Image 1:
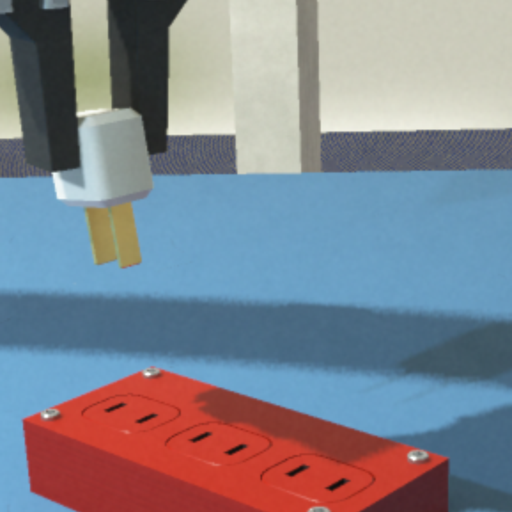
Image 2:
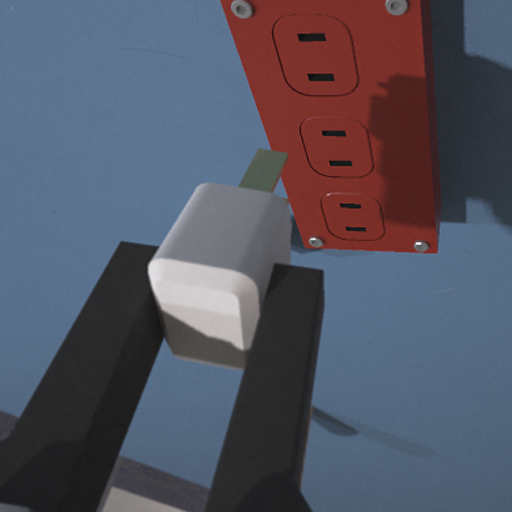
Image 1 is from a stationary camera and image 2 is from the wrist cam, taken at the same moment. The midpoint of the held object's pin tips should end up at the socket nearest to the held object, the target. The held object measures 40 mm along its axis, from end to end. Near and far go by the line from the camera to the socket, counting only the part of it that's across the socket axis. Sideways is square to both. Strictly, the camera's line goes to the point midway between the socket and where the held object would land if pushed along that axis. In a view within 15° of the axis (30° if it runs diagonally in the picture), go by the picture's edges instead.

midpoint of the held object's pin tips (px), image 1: [118, 264]
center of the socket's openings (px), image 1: [131, 412]
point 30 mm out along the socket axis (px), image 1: [122, 309]
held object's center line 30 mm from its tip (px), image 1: [97, 150]
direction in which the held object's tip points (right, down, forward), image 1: [0.15, 0.95, 0.27]
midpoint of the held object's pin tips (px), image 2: [274, 175]
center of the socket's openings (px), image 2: [316, 58]
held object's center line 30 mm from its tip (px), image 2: [224, 283]
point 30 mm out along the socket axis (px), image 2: [289, 136]
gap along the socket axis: 42 mm
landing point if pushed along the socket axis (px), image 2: [316, 57]
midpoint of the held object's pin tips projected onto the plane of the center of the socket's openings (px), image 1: [130, 412]
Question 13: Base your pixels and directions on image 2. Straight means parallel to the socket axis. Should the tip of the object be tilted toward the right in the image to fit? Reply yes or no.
no
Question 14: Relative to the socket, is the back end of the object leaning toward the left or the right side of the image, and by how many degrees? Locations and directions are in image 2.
Toward the left side, 4 degrees
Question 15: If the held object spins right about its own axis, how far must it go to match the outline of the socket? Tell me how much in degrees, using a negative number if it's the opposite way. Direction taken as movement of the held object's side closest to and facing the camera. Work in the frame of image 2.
-10
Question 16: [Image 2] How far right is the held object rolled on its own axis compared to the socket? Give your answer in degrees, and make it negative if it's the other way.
10
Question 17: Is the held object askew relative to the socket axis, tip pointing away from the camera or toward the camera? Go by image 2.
away
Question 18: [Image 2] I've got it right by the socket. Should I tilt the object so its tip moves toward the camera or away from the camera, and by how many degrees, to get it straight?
Tip toward the camera, 8°
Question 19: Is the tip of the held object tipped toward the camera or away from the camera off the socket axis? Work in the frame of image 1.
toward
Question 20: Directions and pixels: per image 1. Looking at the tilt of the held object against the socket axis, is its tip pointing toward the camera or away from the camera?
toward
